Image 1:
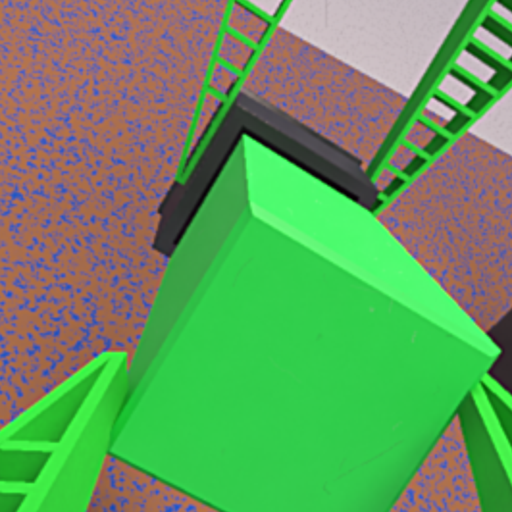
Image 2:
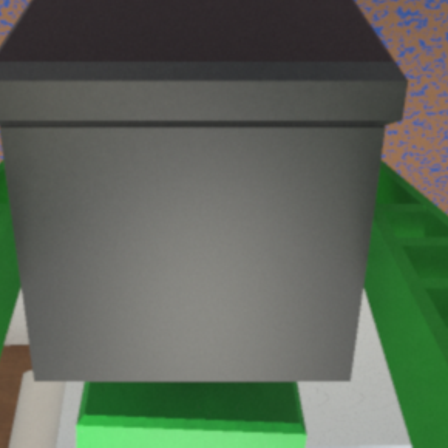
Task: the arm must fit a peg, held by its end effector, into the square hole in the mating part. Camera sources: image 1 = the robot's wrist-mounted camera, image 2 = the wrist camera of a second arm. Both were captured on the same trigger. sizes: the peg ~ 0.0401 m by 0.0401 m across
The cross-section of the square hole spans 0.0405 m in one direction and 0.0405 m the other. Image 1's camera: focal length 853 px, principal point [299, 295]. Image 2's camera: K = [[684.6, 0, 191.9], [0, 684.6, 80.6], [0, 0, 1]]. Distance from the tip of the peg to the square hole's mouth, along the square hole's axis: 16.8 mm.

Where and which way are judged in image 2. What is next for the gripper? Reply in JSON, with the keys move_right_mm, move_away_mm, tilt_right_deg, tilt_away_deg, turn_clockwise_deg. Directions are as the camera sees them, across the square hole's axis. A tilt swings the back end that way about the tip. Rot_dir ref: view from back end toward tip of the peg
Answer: {"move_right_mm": 0.0, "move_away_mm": 0.0, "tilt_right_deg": 3, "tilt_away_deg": 3, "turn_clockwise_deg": 0}
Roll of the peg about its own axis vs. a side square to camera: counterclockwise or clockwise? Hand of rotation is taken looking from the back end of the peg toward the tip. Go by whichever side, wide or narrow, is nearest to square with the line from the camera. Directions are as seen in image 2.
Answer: clockwise
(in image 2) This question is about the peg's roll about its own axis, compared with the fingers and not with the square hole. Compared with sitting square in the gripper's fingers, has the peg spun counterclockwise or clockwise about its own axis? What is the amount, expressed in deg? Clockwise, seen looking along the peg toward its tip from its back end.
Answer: clockwise, 29°
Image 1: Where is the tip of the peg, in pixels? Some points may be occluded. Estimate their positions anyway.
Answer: [268, 235]
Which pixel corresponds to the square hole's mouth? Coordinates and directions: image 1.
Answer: [266, 220]
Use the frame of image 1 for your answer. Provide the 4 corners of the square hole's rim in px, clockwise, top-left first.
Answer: [242, 125], [360, 197], [288, 308], [172, 243]
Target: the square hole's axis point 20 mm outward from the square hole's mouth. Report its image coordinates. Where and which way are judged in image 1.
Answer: [269, 238]
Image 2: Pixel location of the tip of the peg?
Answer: [192, 340]
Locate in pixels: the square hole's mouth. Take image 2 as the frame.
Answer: [192, 275]
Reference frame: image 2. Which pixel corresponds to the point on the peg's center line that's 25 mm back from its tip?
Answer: [185, 433]
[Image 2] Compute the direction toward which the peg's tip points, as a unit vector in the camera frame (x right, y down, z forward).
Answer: [0.05, -0.93, -0.37]
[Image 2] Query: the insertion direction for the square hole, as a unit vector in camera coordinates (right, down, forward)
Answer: [0.00, -0.90, -0.43]
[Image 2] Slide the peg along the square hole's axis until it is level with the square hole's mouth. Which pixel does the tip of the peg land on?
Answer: [192, 275]
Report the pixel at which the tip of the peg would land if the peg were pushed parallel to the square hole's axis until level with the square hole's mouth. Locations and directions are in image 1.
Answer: [266, 220]
